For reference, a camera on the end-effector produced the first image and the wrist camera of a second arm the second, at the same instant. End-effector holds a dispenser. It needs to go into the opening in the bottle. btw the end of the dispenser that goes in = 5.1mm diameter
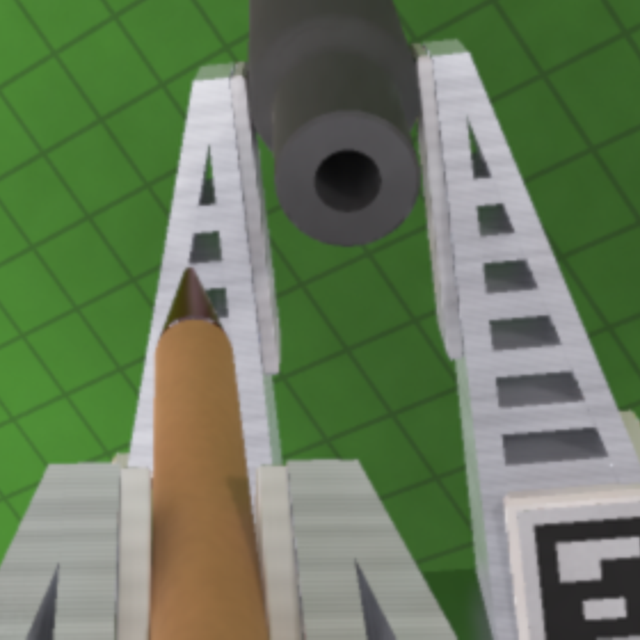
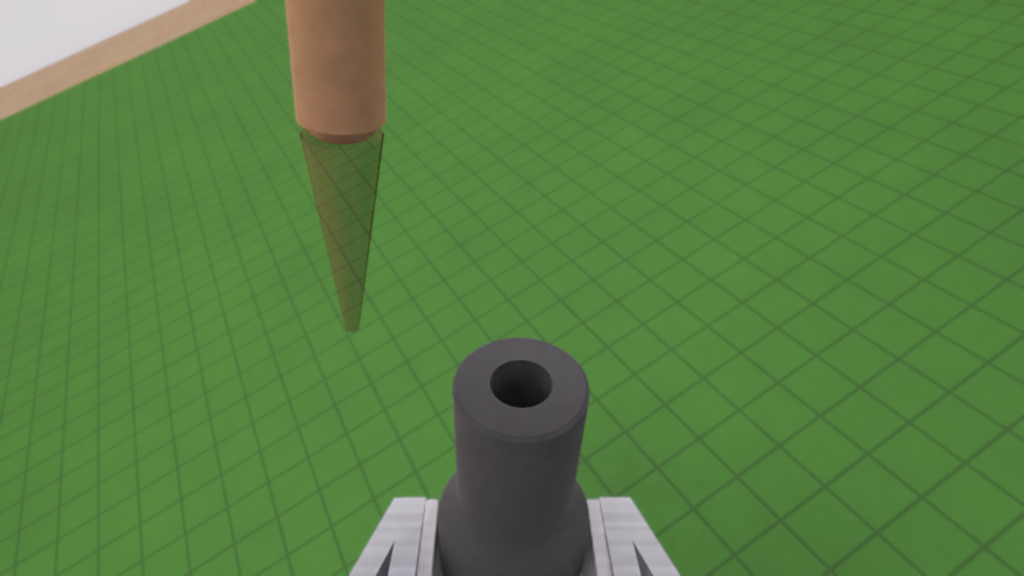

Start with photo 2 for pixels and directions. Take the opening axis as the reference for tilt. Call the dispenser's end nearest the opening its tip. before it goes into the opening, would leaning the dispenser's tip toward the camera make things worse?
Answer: yes
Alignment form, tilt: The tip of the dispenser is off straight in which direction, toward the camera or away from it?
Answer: The tip is off straight by 5° toward the camera.
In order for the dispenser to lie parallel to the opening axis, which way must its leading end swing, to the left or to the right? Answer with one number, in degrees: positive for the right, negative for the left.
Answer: 5
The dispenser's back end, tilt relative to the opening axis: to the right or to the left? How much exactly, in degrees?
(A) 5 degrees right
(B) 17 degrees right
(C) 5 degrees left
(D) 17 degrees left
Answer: A
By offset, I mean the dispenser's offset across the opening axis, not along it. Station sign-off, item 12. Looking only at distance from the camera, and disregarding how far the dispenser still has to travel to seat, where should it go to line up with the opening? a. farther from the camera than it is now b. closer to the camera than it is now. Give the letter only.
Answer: a
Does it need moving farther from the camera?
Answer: Yes.
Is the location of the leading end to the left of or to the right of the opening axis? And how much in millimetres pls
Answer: 13.6 mm left
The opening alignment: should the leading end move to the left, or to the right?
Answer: Right
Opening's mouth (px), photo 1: [347, 181]
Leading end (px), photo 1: [189, 273]
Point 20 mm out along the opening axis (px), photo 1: [365, 289]
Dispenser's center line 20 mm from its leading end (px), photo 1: [195, 378]
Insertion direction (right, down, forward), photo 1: [0.04, -0.25, 0.97]
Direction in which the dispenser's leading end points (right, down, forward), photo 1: [-0.02, -0.14, 0.99]
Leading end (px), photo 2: [352, 328]
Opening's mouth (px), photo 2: [521, 383]
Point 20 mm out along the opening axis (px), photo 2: [532, 190]
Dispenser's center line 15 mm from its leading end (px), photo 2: [343, 142]
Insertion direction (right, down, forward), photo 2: [-0.02, 0.77, 0.64]
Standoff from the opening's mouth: 9.1 mm
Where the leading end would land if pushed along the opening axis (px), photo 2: [366, 404]
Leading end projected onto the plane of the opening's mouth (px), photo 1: [194, 225]
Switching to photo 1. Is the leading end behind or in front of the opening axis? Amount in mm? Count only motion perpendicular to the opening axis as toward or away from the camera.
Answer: 3.8 mm behind
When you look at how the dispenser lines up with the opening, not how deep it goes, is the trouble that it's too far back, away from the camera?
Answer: Yes
